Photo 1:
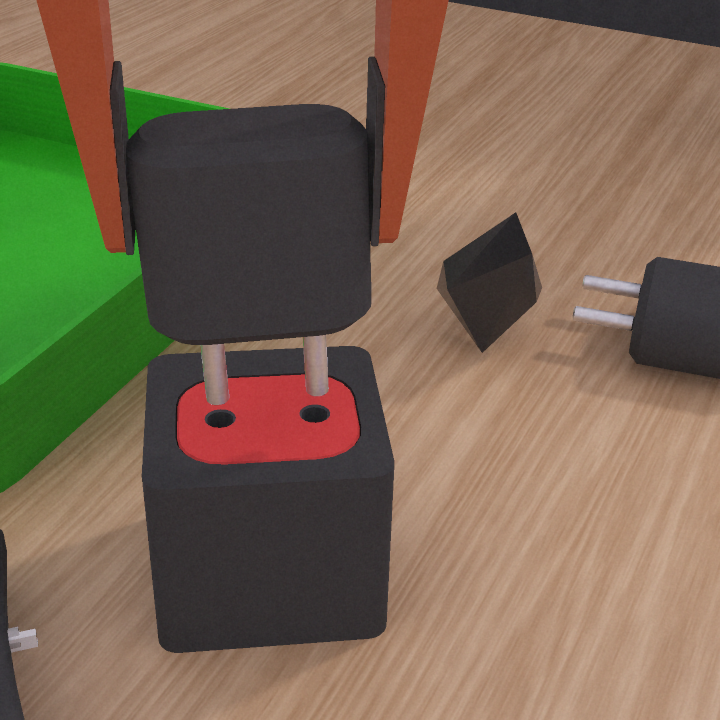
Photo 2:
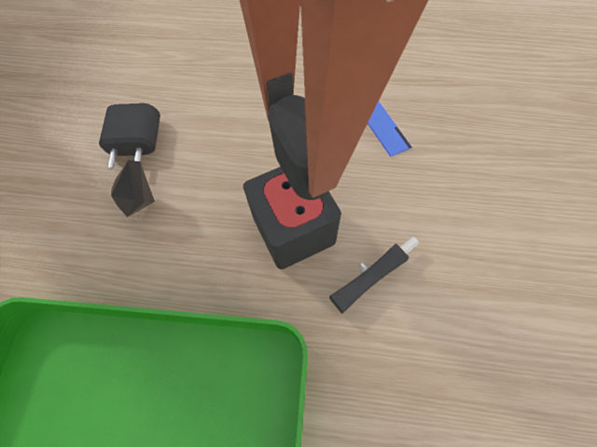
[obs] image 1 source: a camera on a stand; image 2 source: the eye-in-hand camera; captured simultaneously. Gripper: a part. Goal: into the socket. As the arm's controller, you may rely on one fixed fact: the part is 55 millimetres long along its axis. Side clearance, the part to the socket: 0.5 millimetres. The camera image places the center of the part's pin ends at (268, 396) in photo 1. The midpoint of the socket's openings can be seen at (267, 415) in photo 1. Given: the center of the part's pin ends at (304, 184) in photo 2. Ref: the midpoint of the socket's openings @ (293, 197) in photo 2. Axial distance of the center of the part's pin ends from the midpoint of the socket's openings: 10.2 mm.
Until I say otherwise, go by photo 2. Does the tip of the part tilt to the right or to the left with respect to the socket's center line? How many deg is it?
Right, 1 degree
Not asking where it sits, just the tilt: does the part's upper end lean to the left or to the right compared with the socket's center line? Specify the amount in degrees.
Left, 1 degree
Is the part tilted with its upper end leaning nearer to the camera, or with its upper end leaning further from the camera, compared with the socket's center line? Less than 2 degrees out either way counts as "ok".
Nearer
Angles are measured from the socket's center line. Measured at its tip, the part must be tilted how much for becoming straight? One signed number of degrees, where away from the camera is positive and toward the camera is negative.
-3°
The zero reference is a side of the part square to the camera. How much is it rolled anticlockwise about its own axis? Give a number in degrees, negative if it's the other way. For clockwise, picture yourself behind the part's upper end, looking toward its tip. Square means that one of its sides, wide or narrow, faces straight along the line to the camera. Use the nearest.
+24
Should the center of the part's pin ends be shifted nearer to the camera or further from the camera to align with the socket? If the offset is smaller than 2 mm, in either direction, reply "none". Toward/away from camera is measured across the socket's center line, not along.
Nearer
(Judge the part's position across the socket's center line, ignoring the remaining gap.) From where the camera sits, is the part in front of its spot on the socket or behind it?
behind
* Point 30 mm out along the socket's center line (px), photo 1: (264, 287)
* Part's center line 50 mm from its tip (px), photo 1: (247, 150)
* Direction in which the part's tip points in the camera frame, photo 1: [0.03, 0.85, 0.52]
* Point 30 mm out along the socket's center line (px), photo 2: (290, 170)
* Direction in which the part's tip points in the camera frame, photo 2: [0.04, 0.36, 0.93]
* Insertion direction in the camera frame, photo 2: [0.03, 0.41, 0.91]
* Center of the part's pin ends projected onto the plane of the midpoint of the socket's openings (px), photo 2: (304, 192)
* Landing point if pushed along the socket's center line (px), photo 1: (269, 438)
